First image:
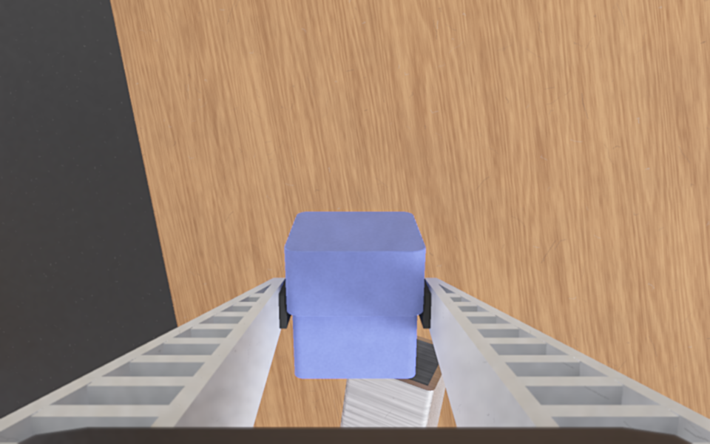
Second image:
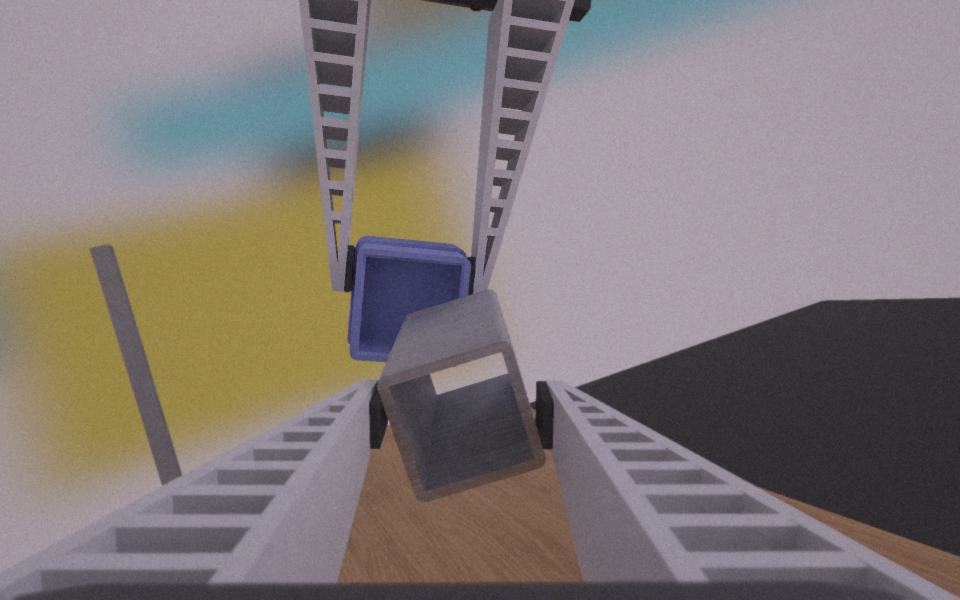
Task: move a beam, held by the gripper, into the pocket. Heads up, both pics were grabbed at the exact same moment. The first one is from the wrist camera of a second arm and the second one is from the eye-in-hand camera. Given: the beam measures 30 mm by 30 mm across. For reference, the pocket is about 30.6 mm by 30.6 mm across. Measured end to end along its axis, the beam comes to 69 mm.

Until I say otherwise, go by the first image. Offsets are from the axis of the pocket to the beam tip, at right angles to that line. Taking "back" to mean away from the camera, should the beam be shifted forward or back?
forward
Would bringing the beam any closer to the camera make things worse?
No
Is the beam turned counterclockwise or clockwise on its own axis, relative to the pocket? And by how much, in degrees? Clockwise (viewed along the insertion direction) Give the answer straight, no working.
counterclockwise, 23°
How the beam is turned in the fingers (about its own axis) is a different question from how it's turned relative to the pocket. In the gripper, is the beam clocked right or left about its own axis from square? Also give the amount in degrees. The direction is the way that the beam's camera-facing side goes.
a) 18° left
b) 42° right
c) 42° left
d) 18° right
a
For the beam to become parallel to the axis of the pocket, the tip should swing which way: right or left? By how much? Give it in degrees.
left, 7°
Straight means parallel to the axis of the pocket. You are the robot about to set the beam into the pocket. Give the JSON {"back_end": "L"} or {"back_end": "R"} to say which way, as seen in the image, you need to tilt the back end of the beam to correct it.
{"back_end": "R"}
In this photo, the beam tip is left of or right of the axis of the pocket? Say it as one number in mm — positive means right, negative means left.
+16.4
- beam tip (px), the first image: [403, 354]
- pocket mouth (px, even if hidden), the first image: [355, 346]
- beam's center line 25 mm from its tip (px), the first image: [393, 412]
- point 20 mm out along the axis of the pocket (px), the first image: [355, 397]
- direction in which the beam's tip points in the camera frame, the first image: [0.12, -0.94, -0.32]
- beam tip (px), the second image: [462, 346]
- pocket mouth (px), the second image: [410, 309]
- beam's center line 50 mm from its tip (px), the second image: [462, 395]
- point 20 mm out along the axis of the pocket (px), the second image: [413, 320]
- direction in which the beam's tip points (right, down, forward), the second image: [-0.02, -0.17, 0.98]
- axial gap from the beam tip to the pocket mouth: 8.7 mm
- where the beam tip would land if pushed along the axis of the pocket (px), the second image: [459, 340]
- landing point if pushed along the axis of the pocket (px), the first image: [404, 332]
